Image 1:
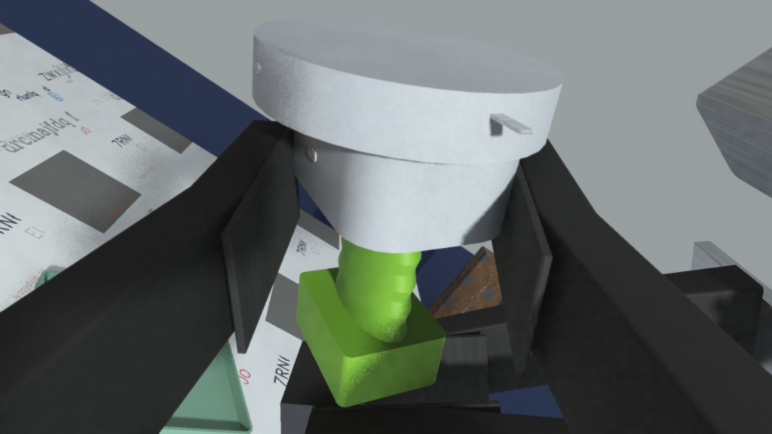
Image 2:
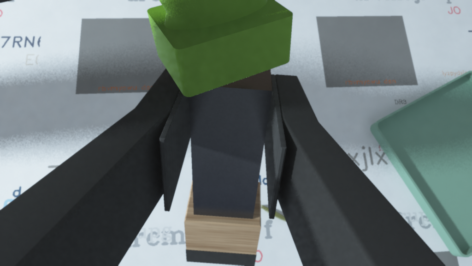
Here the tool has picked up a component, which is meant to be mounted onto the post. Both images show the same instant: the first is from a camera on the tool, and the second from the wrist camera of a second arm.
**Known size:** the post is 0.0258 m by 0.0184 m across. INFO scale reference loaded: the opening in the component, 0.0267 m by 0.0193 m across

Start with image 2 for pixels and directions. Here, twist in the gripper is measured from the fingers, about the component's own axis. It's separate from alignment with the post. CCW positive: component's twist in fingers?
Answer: +29°
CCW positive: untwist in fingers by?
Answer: -29°
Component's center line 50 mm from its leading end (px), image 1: [391, 158]
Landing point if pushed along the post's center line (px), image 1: [361, 381]
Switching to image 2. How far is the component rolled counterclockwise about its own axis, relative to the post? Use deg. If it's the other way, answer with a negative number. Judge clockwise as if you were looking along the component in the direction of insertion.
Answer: 30
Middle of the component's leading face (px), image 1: [362, 349]
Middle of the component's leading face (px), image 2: [222, 58]
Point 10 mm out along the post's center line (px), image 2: [233, 44]
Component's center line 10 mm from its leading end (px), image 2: [219, 26]
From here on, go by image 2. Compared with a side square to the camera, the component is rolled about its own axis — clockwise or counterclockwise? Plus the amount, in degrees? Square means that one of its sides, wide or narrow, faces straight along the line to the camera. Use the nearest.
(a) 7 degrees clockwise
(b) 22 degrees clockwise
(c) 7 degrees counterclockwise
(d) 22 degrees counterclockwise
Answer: d
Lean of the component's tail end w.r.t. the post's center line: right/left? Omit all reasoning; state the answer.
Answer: Left
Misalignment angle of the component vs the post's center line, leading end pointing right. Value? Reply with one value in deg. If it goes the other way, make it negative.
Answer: 6
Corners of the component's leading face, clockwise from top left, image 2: [156, 54], [250, 26], [292, 62], [185, 99]
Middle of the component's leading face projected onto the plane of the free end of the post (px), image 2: [221, 86]
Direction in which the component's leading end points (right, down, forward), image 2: [0.05, 0.70, 0.71]
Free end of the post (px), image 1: [328, 372]
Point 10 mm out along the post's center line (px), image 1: [328, 338]
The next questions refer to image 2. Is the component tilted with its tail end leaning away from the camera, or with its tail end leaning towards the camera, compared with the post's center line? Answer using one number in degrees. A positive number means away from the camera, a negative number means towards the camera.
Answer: -5
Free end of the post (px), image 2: [231, 72]
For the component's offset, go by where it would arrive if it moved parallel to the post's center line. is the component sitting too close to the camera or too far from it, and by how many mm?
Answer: too close to the camera, 9 mm
